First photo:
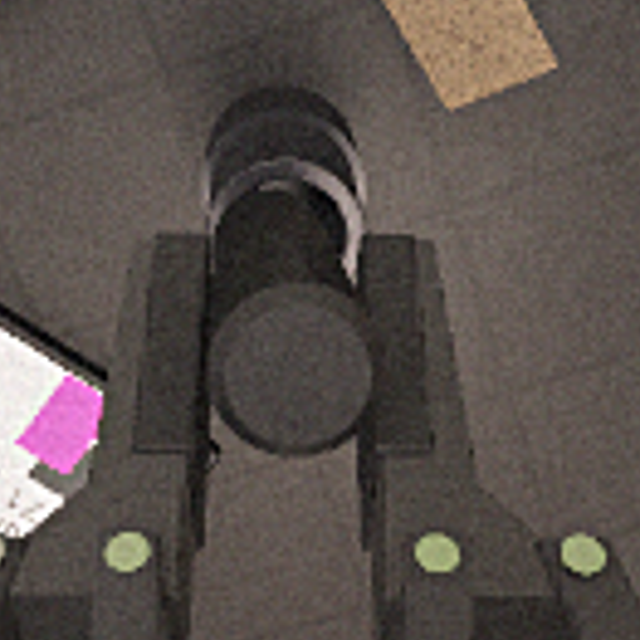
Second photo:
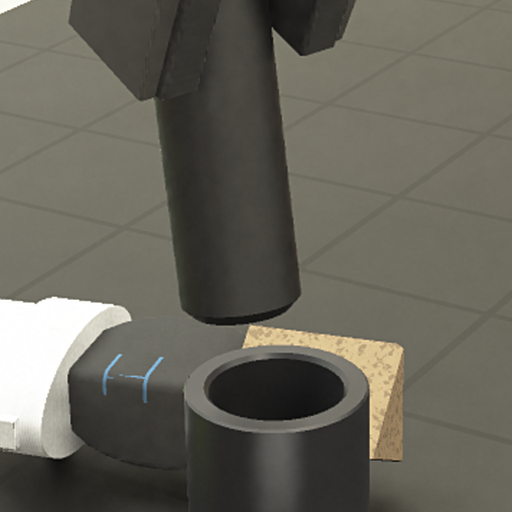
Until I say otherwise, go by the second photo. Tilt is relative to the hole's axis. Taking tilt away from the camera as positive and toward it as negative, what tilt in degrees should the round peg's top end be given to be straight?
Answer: -9°
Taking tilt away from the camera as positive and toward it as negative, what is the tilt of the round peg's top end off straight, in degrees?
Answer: +9°
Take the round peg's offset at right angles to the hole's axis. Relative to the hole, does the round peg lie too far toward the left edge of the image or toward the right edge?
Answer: It lies too far toward the left edge.
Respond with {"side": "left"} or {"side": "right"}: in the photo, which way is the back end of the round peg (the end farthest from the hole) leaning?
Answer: {"side": "left"}
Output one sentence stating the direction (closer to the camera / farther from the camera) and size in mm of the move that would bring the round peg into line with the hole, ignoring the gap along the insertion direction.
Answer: Move it 1.1 mm closer to the camera.
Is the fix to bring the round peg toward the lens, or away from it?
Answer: Toward the lens, 1.1 mm.
